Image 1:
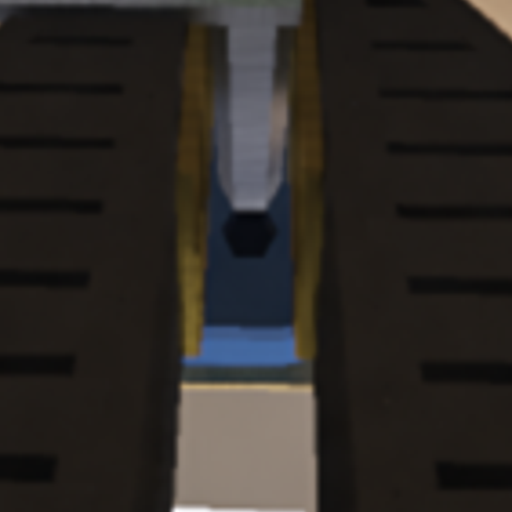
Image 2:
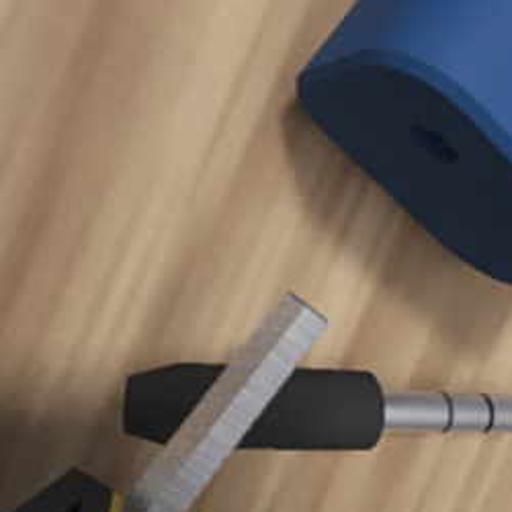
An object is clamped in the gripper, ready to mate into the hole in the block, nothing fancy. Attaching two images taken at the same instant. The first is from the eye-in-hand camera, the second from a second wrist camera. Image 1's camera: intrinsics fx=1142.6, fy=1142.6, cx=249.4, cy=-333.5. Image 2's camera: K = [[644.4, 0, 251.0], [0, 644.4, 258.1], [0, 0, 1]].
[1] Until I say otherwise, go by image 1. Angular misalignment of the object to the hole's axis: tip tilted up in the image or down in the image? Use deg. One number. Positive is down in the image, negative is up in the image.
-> 0
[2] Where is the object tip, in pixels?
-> (250, 181)
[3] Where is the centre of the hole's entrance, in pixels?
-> (249, 230)
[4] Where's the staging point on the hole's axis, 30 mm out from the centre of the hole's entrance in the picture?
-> (250, 160)
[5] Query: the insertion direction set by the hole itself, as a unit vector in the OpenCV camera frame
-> [0.00, 0.62, 0.79]
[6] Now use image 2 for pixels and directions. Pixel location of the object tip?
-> (308, 306)
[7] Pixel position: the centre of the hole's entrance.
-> (432, 144)
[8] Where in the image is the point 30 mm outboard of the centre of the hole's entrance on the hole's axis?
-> (265, 363)
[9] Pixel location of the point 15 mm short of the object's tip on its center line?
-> (222, 419)
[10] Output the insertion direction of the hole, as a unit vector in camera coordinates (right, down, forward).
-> [0.61, -0.79, 0.07]
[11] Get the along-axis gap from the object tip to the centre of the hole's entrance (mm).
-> 22
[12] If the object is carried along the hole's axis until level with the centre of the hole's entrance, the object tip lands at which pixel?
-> (433, 144)
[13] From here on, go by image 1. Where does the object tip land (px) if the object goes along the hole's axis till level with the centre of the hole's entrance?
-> (249, 230)
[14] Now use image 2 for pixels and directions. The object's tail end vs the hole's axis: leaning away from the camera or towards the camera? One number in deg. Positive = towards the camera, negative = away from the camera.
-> 0
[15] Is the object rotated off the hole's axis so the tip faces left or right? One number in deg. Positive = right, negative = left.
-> 0
